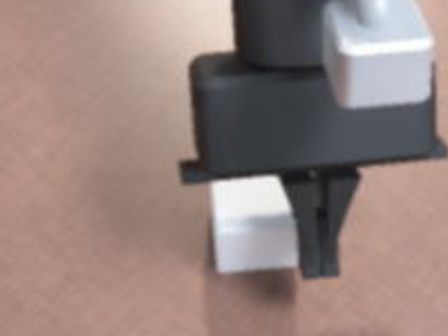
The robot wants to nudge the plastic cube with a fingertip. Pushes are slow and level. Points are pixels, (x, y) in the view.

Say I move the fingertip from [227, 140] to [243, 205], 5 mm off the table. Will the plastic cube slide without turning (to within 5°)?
Yes

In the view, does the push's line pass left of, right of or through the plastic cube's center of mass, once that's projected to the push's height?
Through it

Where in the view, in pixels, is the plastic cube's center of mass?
[254, 215]

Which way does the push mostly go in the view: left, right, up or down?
down
